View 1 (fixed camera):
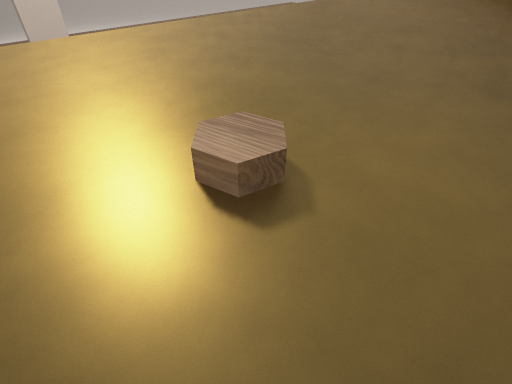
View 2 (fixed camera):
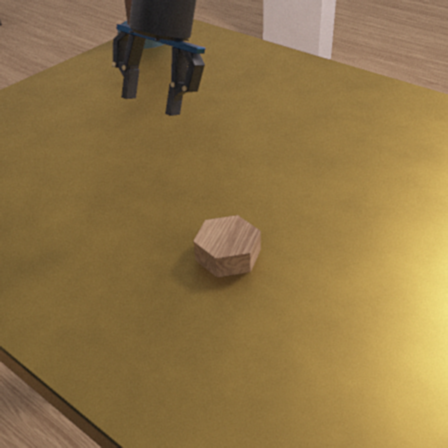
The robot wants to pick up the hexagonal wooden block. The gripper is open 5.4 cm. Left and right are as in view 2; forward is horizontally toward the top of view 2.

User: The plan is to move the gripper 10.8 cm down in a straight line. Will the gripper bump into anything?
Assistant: Yes
